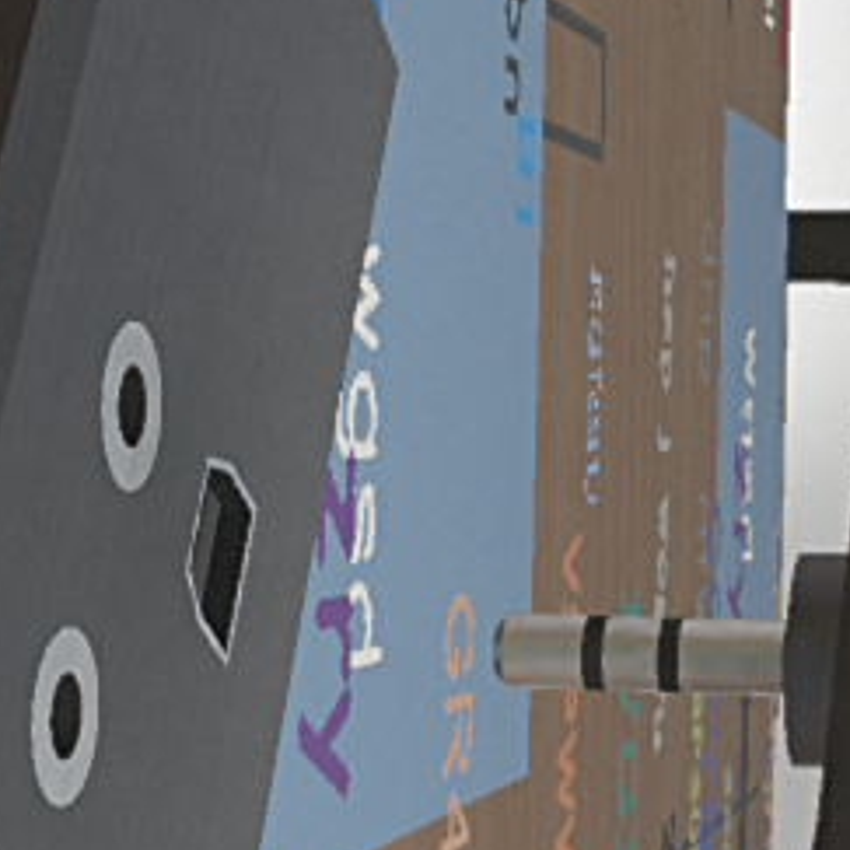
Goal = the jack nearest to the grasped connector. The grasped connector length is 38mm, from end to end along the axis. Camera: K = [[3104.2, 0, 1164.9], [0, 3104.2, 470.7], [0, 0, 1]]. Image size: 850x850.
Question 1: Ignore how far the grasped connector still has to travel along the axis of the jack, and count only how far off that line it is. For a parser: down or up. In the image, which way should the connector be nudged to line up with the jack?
down
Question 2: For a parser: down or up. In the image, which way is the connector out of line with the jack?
up
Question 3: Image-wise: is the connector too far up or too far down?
Too far up
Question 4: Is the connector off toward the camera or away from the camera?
away from the camera
